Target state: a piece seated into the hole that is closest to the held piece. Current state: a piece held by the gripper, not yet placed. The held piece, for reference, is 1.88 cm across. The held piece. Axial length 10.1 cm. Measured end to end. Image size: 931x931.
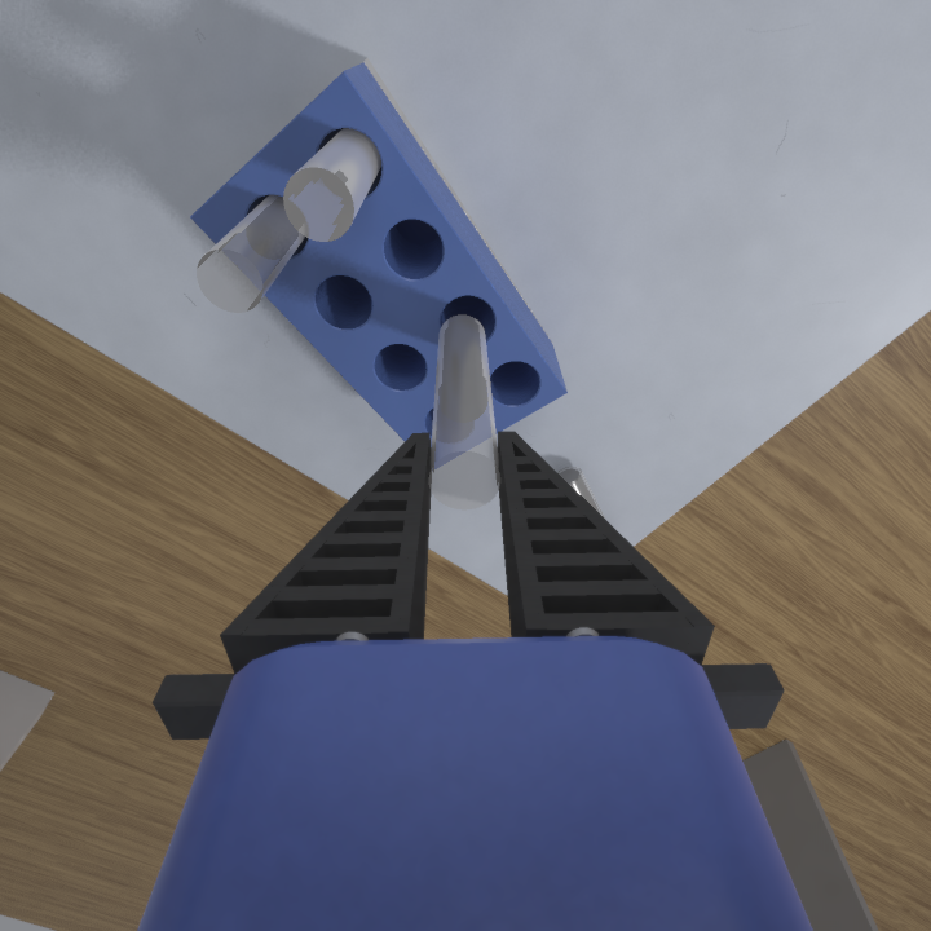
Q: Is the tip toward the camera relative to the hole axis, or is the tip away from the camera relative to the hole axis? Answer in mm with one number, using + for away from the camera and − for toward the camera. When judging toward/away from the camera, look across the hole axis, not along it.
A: +3.5

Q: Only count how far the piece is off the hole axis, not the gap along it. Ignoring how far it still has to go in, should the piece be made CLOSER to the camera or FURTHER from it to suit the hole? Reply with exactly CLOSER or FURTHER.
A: CLOSER

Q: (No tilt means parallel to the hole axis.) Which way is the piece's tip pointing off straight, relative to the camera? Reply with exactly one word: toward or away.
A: away

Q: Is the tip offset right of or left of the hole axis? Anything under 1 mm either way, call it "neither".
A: left

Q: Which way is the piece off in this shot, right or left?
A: It's off to the left.
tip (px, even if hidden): (462, 336)
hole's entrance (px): (467, 322)
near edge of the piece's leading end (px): (461, 316)
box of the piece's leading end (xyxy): [441, 316, 482, 355]
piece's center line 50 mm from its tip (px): (463, 392)
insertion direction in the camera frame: [-0.01, -0.61, 0.79]
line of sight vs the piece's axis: 21°
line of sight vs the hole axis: 24°
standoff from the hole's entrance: 5.2 mm
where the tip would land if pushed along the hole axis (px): (462, 330)
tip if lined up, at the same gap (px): (467, 328)
